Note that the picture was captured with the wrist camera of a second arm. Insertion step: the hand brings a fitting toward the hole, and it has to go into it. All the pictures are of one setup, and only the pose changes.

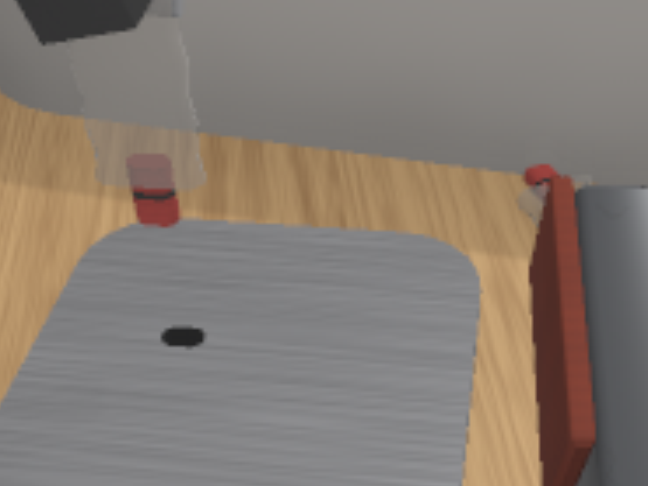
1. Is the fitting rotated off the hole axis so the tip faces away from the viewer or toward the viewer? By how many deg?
0°
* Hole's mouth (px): (183, 336)

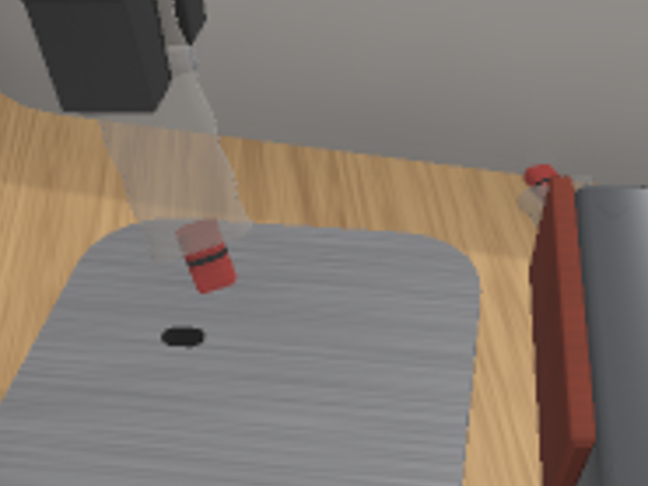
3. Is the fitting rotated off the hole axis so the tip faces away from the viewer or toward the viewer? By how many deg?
15° toward
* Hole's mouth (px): (183, 336)

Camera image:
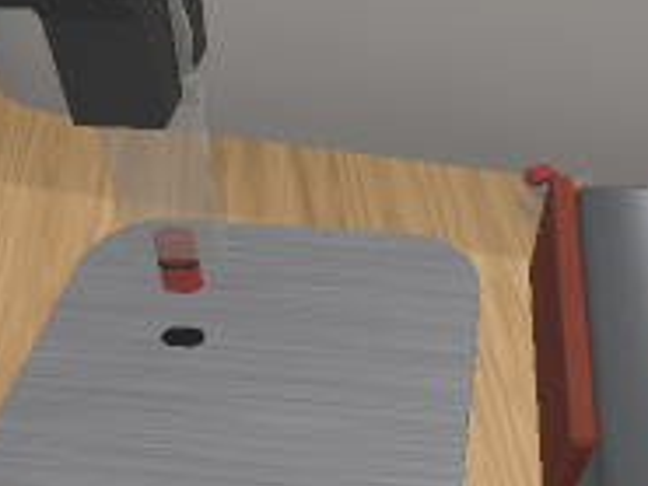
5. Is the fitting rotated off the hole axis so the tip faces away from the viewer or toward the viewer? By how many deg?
2° toward
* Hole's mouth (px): (183, 336)

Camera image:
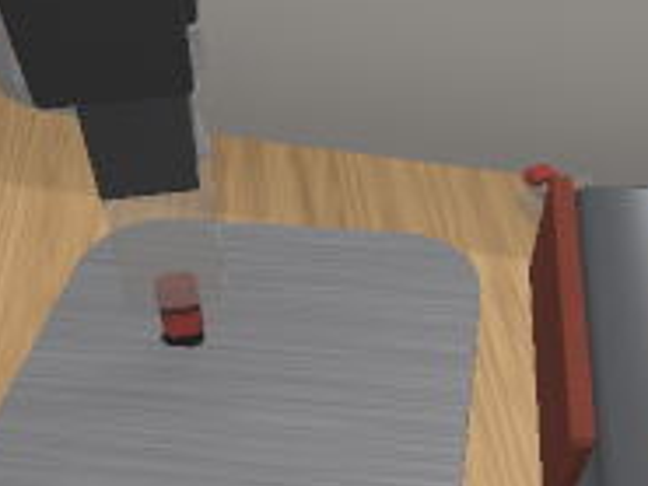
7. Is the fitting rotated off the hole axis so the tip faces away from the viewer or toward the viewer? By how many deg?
3° away
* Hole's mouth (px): (183, 336)

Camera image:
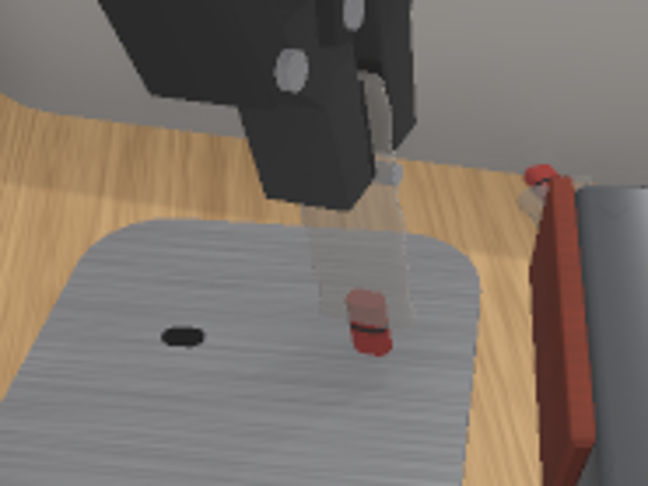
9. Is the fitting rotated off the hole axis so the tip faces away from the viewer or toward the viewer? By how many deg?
2° toward
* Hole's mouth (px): (183, 336)

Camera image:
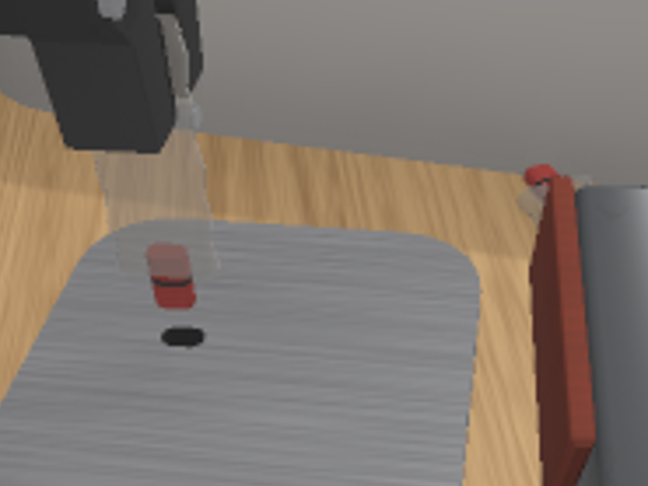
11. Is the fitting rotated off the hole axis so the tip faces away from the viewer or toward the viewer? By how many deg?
0°
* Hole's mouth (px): (183, 336)

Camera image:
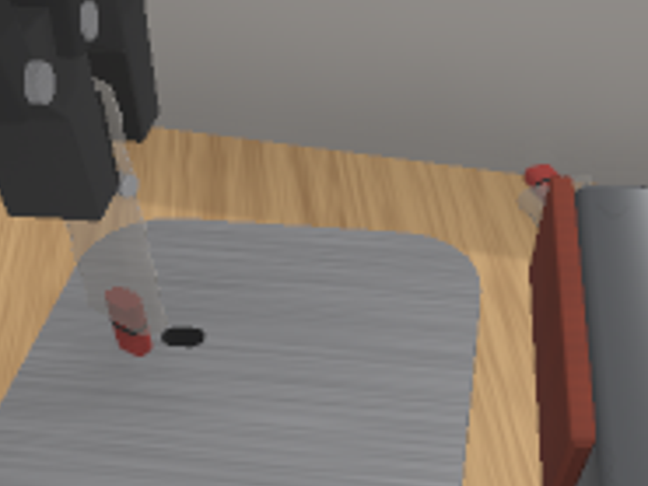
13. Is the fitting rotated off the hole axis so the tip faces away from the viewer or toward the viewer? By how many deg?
0°
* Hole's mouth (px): (183, 336)

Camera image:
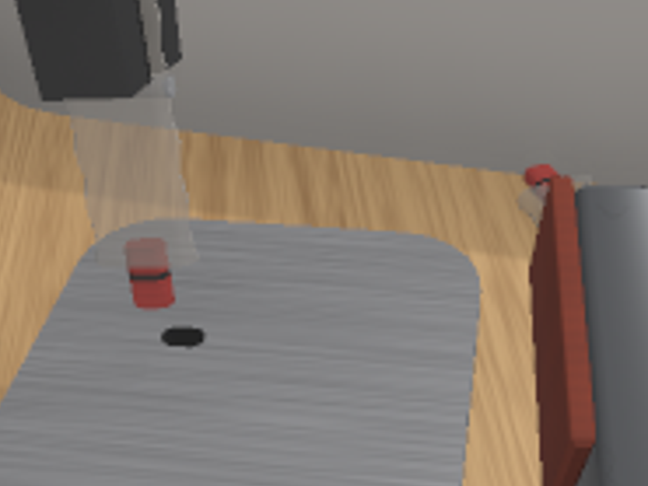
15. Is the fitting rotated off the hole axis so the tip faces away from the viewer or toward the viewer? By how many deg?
16° toward
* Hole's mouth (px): (183, 336)
